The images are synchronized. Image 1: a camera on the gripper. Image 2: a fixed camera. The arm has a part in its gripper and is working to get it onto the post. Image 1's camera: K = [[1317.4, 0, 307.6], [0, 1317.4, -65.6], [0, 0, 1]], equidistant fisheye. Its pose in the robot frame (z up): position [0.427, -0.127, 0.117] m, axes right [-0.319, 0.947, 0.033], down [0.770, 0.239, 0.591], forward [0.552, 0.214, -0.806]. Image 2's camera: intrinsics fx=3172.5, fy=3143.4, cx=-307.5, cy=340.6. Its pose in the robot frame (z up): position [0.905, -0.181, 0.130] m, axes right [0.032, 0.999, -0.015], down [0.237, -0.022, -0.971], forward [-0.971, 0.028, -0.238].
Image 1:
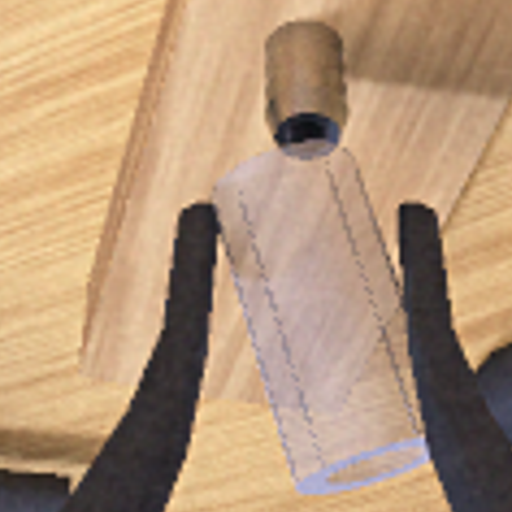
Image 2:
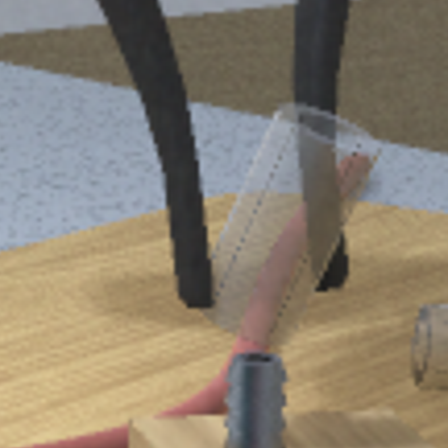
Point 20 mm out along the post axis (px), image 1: [315, 304]
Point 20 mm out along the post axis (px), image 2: [261, 207]
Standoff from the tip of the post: 5.3 mm
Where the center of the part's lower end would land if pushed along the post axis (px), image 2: [240, 359]
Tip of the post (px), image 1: [307, 136]
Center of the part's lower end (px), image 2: [241, 320]
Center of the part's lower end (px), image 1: [282, 178]
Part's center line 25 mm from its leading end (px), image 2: [319, 149]
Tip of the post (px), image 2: [256, 357]
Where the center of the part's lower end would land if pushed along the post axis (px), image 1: [281, 137]
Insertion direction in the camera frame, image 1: [-0.03, -0.59, 0.81]
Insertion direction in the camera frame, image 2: [0.01, 0.97, 0.24]
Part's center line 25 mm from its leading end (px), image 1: [364, 433]
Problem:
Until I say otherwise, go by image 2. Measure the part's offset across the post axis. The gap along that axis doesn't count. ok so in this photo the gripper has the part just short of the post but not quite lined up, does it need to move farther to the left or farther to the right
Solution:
farther to the right
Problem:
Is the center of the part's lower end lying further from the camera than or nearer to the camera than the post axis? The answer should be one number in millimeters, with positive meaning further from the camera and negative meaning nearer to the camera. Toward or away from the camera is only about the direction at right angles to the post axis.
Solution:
-1.3
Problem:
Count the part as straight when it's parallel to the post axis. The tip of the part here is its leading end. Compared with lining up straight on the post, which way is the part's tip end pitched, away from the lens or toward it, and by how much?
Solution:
Away from the lens, 7°
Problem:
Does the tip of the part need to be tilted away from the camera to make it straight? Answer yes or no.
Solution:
no
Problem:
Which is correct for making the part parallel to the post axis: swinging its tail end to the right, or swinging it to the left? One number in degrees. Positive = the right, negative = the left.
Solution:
-21
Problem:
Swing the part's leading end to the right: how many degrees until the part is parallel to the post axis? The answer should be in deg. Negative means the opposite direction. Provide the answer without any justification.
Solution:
21
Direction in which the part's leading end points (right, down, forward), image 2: [-0.32, 0.86, 0.40]
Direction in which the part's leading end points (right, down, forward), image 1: [-0.28, -0.77, 0.57]
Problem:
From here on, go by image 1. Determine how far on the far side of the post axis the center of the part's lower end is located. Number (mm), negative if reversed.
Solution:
0.0
